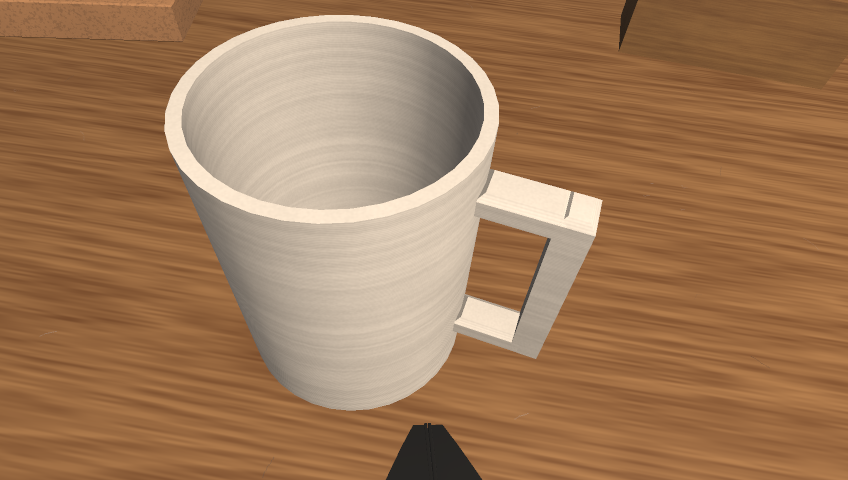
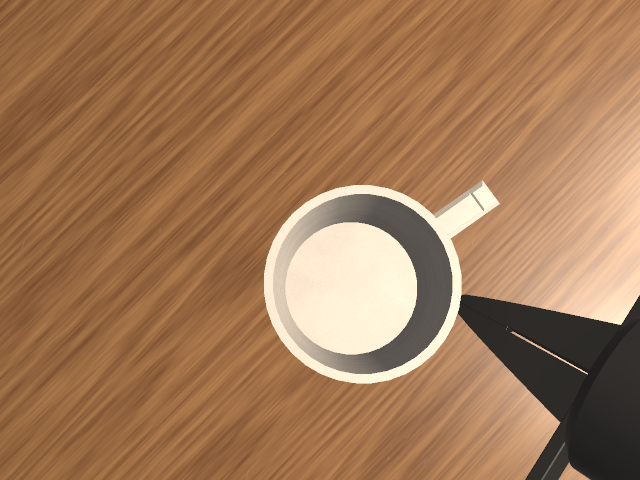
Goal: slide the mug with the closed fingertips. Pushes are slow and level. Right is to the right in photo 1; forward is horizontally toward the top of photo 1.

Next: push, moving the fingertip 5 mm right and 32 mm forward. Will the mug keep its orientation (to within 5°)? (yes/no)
no

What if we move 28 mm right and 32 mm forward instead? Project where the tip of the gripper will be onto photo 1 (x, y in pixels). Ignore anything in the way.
(507, 339)

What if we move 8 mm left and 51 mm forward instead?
(404, 289)

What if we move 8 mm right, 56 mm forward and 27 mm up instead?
(455, 232)
